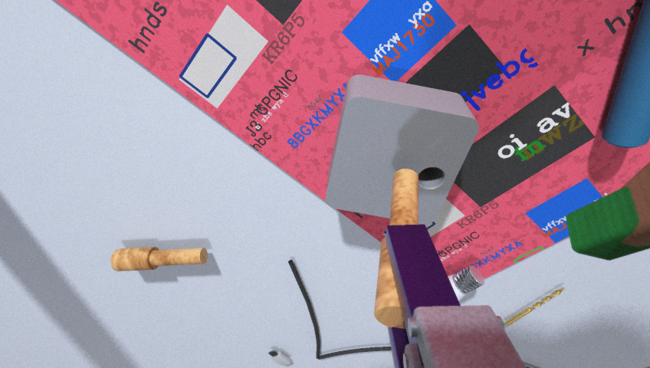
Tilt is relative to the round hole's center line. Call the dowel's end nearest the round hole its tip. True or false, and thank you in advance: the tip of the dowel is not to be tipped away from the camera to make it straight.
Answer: False
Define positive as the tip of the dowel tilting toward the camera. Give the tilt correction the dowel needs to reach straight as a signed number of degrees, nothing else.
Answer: -5
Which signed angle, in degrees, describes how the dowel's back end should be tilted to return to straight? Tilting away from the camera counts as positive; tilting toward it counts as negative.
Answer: -5°
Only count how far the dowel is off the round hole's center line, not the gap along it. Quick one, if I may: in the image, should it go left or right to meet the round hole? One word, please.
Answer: right
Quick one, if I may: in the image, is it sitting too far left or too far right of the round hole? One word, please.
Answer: left
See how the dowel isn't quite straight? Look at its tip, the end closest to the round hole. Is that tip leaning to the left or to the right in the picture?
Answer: Right
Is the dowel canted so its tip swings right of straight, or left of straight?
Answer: Right
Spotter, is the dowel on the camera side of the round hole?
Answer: Yes
